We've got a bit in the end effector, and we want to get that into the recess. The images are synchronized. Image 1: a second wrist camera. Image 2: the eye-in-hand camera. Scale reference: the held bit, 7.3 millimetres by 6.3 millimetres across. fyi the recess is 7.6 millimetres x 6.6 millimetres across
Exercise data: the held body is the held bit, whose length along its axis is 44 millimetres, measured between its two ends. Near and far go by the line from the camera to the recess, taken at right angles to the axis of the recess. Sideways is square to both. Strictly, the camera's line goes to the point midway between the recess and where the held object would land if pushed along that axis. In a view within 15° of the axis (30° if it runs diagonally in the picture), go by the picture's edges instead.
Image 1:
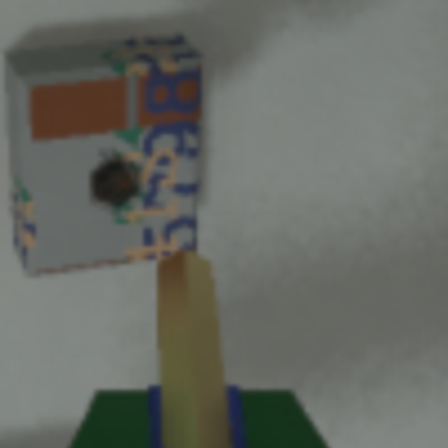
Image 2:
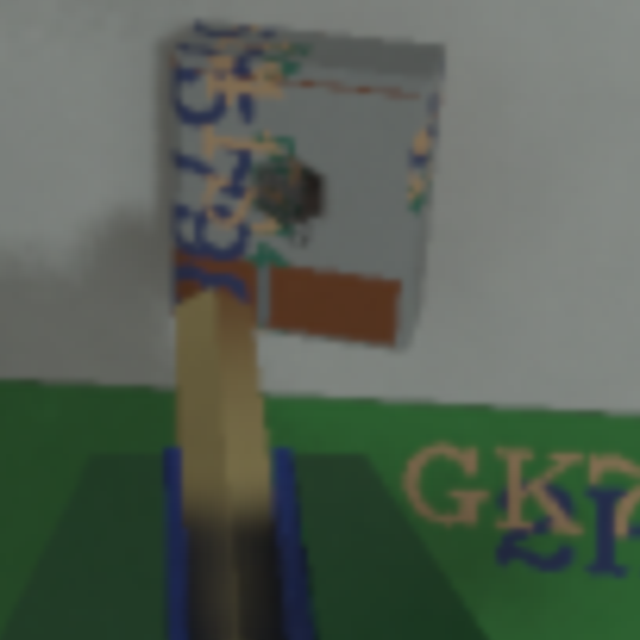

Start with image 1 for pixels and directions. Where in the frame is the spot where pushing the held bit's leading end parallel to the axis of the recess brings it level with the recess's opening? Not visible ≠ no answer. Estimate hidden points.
(123, 181)
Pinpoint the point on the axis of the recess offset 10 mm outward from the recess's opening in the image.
(140, 218)
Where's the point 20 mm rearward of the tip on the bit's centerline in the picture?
(190, 372)
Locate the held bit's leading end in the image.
(183, 274)
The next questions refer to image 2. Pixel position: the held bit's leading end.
(213, 323)
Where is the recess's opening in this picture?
(286, 195)
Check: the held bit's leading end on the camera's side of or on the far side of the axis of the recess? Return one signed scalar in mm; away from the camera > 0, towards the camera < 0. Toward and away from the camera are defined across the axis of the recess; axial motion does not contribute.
0.5
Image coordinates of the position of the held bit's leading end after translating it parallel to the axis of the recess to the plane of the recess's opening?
(279, 197)
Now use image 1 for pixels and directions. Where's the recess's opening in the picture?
(118, 184)
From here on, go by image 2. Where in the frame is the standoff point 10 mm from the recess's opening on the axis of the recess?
(262, 242)
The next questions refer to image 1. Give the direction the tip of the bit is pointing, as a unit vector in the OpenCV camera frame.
[0.00, -0.52, 0.86]
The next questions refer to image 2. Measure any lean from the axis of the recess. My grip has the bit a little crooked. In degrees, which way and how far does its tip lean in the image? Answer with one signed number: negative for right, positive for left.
15°
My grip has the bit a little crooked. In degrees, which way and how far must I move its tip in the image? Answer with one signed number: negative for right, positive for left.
-15°
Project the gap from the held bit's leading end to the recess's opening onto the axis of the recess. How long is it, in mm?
25.0 mm
